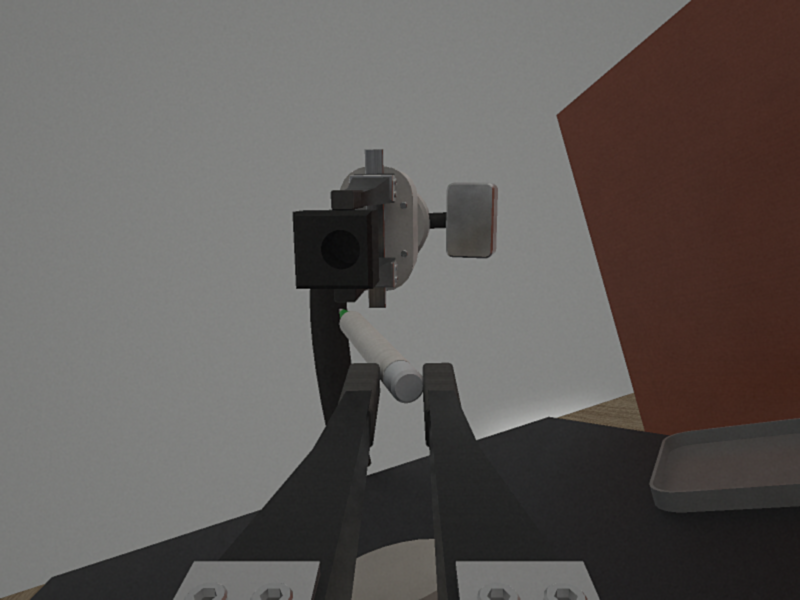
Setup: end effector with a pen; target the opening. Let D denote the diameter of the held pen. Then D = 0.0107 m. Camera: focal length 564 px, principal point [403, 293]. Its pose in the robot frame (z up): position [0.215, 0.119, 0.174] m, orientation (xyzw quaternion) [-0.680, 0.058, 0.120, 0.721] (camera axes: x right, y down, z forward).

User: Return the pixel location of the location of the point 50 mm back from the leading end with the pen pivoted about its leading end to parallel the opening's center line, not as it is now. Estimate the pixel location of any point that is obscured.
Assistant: [315, 337]
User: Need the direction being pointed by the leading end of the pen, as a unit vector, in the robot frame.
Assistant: [-0.32, 0.89, 0.33]
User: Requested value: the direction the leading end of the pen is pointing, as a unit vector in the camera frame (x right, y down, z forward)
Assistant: [-0.30, -0.20, 0.93]
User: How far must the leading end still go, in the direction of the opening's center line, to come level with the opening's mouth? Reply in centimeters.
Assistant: Hard to tell from nearly end-on: probably 0.00 to 0.60 cm. A side view would help.
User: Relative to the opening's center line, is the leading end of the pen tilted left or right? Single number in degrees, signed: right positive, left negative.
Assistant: -22
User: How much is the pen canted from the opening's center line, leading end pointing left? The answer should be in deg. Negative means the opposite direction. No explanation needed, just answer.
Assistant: 22
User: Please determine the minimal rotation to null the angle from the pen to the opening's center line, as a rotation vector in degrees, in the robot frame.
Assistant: [-7, 5, -20]
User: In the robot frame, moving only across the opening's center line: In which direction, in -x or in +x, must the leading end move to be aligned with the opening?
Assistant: +x
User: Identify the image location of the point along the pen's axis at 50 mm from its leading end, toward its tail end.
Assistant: [366, 339]
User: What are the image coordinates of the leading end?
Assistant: [340, 309]
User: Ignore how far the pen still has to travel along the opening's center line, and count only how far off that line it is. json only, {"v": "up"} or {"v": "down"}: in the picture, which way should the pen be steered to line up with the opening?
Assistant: {"v": "up"}
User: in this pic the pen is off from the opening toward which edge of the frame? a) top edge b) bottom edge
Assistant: b
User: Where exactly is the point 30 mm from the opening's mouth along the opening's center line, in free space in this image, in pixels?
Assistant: [326, 257]
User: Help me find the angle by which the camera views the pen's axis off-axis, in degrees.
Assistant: 17°
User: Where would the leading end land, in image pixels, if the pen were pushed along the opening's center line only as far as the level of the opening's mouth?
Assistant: [340, 309]
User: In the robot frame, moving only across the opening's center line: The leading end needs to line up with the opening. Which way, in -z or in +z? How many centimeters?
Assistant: +z, 2.61 cm
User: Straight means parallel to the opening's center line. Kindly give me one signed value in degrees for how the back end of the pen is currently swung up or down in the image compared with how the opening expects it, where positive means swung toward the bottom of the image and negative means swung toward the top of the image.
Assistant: +2°
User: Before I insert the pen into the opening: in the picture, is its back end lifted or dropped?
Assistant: Dropped
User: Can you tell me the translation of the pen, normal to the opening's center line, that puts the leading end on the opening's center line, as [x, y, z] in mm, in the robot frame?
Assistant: [7.7, -6.2, 26.1]
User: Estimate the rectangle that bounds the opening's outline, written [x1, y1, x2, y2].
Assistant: [321, 230, 360, 269]
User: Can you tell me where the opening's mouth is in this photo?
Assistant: [340, 249]
